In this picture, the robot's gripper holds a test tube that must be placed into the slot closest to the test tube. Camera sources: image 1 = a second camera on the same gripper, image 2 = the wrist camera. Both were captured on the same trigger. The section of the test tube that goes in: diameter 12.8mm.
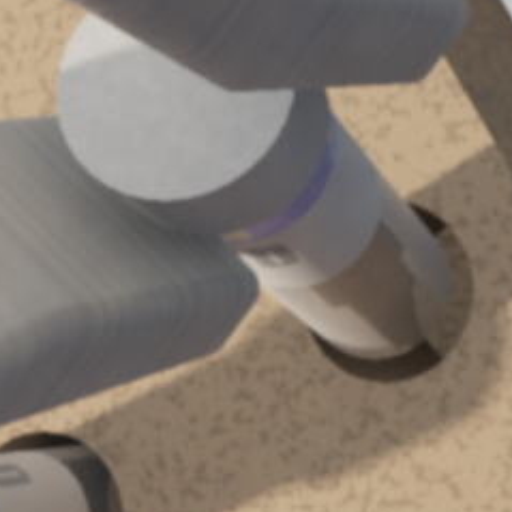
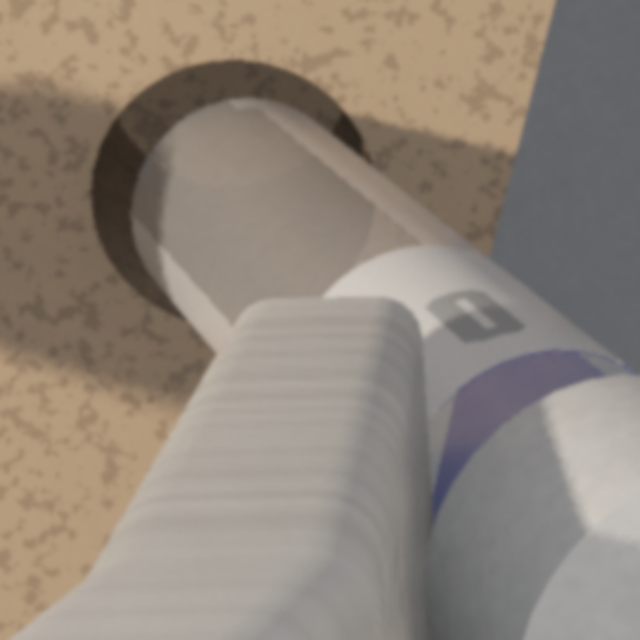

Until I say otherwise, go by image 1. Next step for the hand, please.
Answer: Tilt the test tube's tail end 12° down in the image and 9° farther from the camera, pivoting on its tip. Then slide it straight in.
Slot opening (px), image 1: [387, 291]
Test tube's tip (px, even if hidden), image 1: [381, 289]
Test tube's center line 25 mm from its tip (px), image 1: [315, 223]
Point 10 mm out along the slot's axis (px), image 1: [343, 290]
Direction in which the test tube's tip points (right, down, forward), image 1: [0.05, 0.32, 0.95]
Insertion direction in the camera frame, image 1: [0.21, 0.12, 0.97]
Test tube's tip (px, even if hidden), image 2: [238, 204]
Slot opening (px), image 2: [234, 196]
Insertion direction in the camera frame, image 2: [-0.15, -0.34, 0.93]
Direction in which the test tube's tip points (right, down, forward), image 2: [-0.40, -0.30, 0.87]
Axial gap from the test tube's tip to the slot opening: 1.6 mm
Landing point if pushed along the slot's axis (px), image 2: [238, 195]
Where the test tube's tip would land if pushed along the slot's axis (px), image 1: [388, 289]
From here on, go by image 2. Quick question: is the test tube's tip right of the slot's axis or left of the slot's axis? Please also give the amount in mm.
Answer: 0.2 mm right
